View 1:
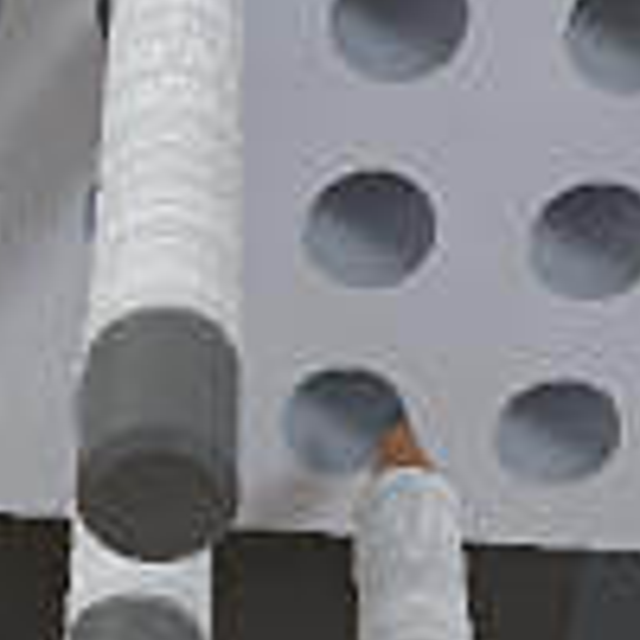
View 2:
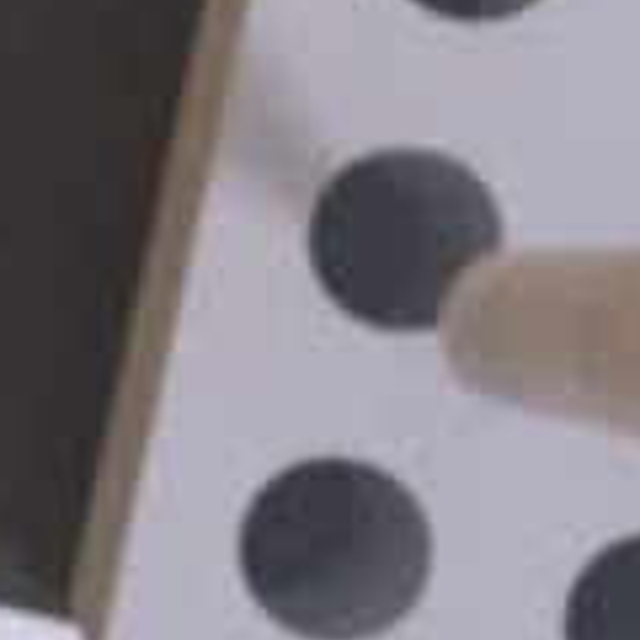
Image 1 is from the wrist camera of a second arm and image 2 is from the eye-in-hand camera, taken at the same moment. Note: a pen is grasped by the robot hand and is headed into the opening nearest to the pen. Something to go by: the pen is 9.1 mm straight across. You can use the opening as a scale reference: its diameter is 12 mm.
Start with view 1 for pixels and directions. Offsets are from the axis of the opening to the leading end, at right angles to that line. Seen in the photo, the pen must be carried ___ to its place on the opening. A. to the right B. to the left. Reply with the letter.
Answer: B
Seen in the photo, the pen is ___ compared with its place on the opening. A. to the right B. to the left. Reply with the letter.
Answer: A
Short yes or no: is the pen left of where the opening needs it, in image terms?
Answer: No
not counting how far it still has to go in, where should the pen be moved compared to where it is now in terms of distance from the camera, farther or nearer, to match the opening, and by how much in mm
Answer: farther, 3.4 mm
